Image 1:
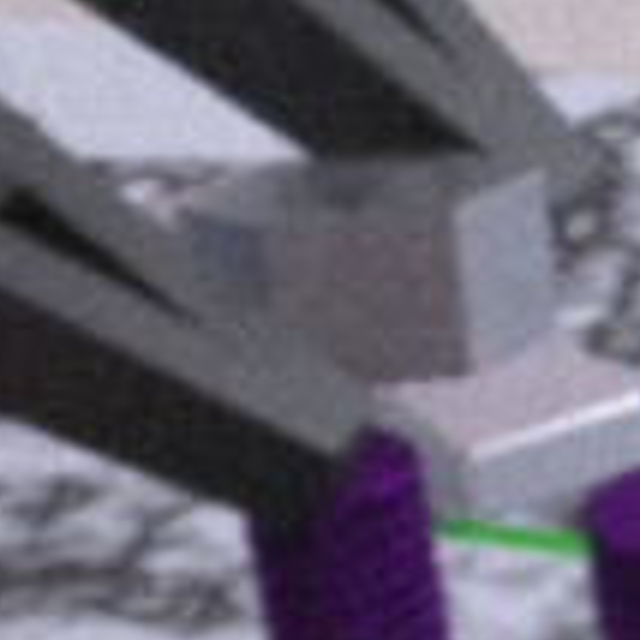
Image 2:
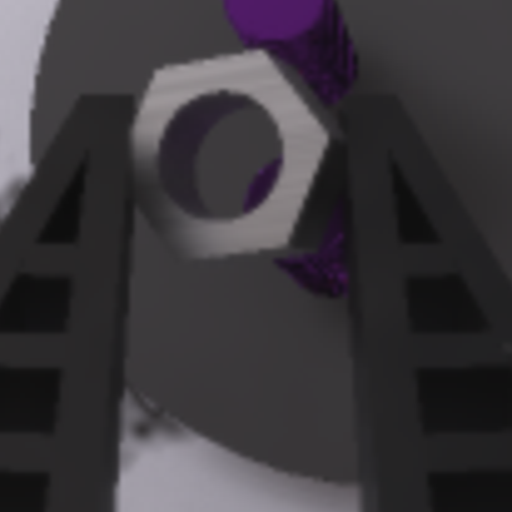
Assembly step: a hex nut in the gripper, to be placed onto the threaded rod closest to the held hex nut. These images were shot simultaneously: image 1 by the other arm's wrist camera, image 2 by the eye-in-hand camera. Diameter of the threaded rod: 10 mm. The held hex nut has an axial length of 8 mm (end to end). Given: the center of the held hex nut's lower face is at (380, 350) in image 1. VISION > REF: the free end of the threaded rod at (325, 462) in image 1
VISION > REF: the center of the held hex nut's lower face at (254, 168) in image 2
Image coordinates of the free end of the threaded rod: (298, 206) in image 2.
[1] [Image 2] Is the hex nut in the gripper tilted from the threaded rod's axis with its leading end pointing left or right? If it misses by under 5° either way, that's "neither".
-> right

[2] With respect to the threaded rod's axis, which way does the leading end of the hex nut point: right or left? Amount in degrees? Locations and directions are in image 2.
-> right, 10°

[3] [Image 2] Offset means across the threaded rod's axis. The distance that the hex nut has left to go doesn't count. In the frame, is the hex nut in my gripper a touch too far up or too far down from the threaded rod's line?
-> up

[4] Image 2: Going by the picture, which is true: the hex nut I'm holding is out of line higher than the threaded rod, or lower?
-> higher

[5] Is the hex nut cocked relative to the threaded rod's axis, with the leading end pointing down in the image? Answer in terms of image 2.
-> no

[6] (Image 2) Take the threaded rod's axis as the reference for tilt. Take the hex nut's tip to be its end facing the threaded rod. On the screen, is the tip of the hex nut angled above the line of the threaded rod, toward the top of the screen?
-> Yes
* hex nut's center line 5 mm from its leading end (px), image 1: (367, 253)
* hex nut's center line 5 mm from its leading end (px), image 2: (234, 161)
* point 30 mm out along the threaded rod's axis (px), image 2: (239, 131)
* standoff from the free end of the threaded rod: 5 mm
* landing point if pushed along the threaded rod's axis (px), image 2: (264, 180)
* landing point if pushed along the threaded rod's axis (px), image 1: (397, 444)
